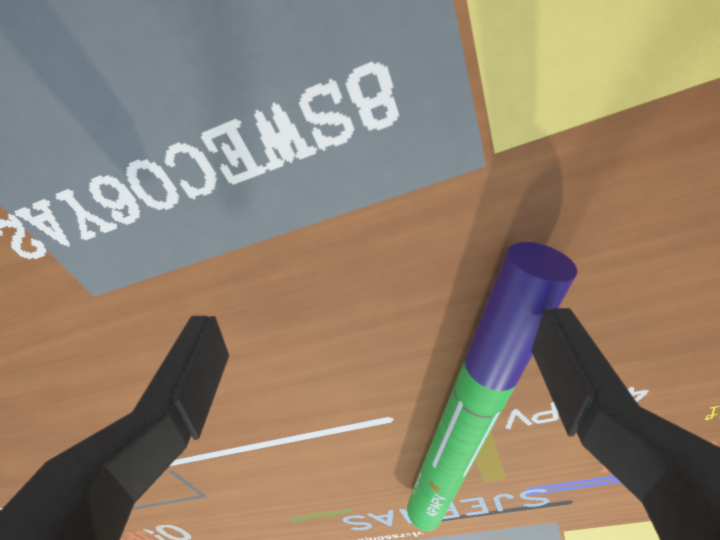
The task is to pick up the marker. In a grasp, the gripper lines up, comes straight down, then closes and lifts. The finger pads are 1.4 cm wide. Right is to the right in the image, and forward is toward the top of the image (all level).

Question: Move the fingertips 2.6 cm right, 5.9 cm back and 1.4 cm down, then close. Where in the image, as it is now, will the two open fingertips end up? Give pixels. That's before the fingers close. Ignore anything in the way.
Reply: (340, 424) and (553, 422)

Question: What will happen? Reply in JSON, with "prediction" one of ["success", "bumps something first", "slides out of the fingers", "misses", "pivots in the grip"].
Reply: {"prediction": "success"}

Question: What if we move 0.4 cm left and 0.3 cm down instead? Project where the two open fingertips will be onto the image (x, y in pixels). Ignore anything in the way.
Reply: (209, 326) and (513, 320)

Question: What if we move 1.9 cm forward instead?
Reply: (205, 274) and (561, 265)

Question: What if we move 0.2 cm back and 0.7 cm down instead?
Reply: (233, 320) and (524, 314)
